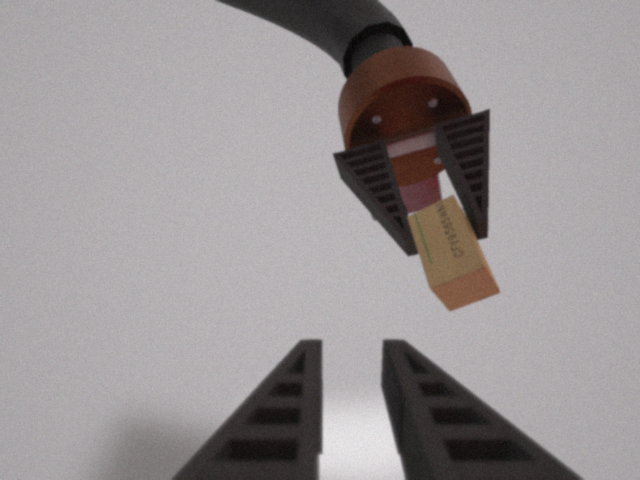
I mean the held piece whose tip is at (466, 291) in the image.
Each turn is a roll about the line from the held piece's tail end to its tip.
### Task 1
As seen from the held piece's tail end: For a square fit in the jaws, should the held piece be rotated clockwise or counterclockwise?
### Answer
counterclockwise
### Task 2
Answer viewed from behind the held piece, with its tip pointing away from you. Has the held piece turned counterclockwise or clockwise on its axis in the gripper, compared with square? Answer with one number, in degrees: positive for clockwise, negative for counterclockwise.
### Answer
18
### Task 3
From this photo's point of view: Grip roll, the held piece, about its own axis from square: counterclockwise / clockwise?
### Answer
counterclockwise
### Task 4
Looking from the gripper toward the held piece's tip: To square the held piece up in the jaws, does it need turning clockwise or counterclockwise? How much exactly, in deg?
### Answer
counterclockwise, 18°
